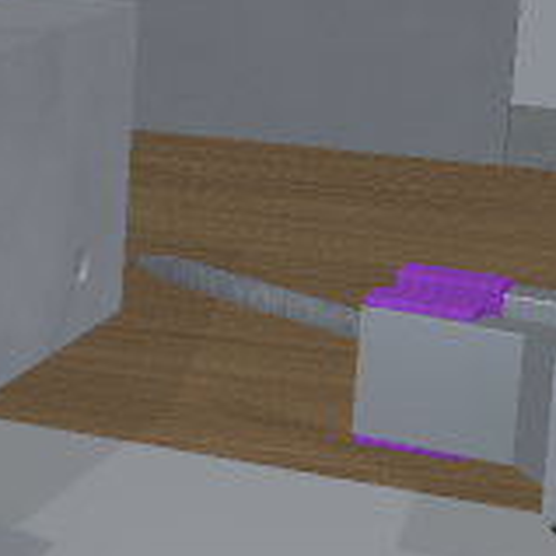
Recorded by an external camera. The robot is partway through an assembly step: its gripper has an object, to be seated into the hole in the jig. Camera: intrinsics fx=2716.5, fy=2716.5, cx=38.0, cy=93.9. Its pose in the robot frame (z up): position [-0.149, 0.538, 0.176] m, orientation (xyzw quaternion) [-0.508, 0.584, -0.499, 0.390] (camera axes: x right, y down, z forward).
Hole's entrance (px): (81, 264)
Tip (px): (133, 258)
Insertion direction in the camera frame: [-0.92, -0.12, 0.37]
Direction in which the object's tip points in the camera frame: [-0.72, -0.18, 0.67]
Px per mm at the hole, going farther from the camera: 2.1
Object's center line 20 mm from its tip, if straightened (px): (247, 276)
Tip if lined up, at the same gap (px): (130, 272)
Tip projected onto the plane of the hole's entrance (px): (84, 250)
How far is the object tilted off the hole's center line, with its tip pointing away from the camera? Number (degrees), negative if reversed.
20.0
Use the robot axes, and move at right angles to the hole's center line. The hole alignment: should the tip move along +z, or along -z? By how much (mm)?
2 mm -z
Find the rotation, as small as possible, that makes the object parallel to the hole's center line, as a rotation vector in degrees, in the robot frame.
[0, 0, 21]
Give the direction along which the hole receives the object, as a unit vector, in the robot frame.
[0.55, 0.84, 0.00]
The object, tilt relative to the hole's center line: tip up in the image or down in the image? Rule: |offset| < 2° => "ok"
Up
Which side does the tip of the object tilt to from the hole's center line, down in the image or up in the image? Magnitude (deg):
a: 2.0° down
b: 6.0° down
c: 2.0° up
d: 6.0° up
d
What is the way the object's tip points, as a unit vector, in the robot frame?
[0.81, 0.58, 0.01]
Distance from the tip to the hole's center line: 2 mm
